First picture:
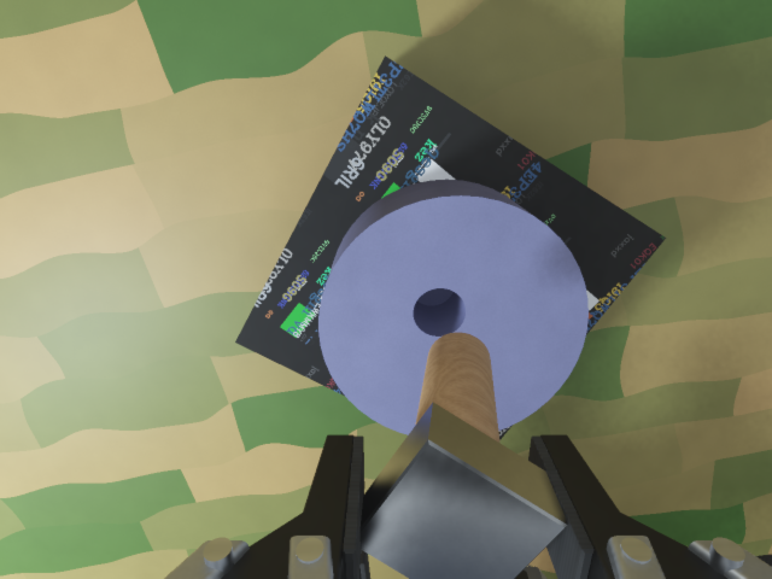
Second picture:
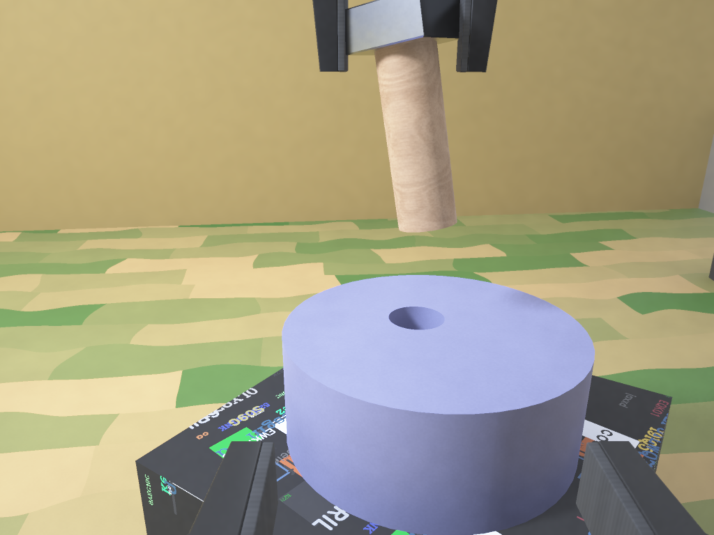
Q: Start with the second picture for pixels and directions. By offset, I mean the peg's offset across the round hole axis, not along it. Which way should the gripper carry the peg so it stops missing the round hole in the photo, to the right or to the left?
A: It should carry it to the left.
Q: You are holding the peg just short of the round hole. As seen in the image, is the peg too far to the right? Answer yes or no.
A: Yes
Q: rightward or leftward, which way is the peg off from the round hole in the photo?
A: rightward
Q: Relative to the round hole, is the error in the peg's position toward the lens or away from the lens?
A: Toward the lens
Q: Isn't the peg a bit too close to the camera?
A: Yes
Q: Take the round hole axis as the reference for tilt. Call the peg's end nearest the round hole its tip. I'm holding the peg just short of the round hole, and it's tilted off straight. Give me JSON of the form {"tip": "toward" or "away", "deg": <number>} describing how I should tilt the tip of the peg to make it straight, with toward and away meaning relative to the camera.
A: {"tip": "away", "deg": 3}
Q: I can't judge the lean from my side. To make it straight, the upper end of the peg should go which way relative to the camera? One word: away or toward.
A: toward
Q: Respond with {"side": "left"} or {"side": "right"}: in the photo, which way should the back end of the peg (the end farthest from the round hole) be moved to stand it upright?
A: {"side": "right"}
